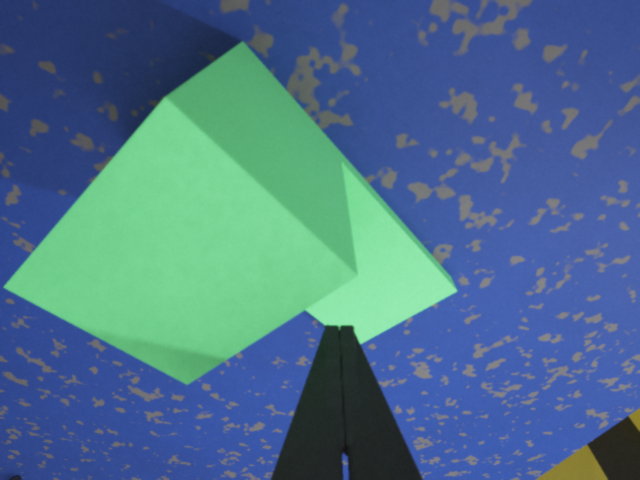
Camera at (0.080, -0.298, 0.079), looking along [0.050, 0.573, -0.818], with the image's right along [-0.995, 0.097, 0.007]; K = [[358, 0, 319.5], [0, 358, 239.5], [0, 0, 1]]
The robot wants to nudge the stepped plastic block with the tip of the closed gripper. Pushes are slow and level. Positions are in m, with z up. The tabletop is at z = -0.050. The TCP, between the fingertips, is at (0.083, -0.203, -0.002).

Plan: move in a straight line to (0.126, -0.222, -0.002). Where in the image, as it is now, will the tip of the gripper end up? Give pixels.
(197, 298)

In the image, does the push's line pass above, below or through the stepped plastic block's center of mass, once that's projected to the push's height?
Below it

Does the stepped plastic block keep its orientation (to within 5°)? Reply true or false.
false
